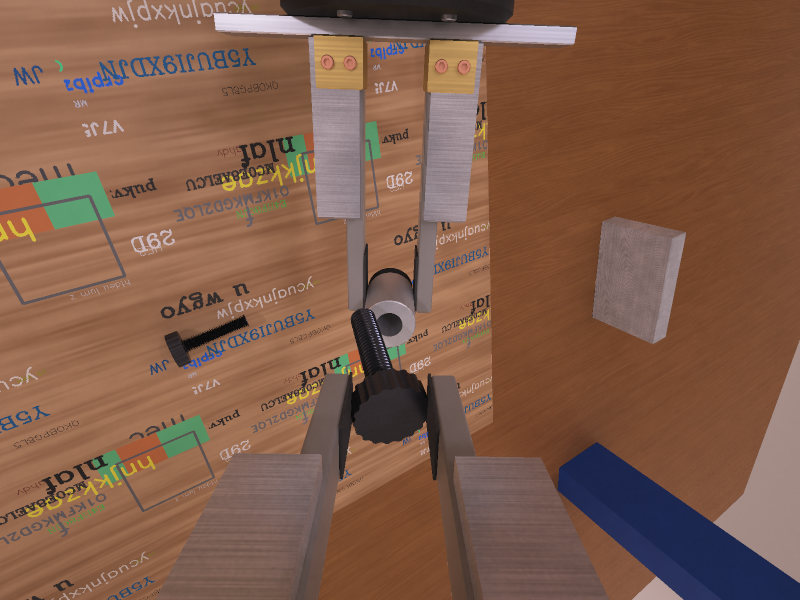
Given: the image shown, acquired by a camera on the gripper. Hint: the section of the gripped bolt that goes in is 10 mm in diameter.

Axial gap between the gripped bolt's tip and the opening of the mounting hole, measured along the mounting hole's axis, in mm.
9.3 mm
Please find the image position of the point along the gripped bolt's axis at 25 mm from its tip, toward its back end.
(374, 358)
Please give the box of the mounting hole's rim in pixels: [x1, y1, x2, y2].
[376, 313, 402, 336]
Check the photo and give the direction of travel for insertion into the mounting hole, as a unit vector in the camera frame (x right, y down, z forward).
[-0.01, -0.42, 0.91]
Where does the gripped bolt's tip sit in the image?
(362, 317)
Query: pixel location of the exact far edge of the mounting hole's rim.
(388, 336)
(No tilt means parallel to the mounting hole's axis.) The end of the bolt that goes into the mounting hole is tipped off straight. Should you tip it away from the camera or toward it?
away
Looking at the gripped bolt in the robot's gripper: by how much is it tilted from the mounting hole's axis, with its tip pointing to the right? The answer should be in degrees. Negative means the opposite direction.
-14
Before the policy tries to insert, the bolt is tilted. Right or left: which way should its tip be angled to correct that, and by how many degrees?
Right, 14 degrees
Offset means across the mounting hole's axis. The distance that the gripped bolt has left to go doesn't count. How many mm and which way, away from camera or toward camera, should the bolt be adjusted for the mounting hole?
7.2 mm away from the camera.
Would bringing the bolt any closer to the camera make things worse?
Yes
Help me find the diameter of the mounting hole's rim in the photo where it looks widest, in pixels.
27 px
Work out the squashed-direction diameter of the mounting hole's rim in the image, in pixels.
23 px
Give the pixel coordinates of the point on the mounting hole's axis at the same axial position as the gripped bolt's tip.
(388, 335)
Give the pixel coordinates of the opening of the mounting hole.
(389, 324)
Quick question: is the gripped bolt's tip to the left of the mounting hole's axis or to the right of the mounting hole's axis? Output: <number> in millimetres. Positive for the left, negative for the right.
11.1
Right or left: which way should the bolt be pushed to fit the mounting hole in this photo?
It should be pushed to the right.
